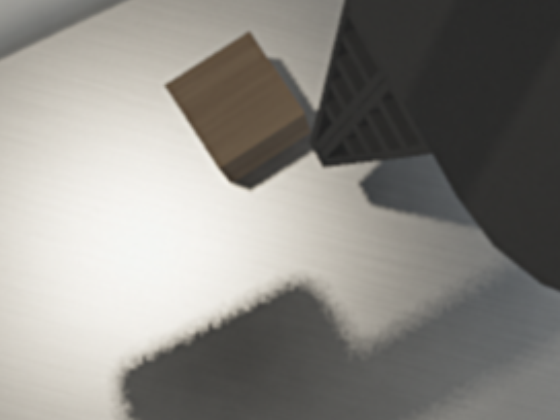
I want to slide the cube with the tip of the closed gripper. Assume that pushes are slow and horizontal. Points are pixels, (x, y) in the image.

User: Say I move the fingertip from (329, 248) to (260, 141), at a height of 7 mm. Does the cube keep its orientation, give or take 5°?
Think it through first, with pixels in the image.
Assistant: In the image, it goes mostly up.
The center of mass is at (239, 109). Projected to the push's height, it's at (241, 113).
The push's line passes through the center of mass.
Pushing up, through the center of mass, slides it with almost no turn.
Answer: Yes.
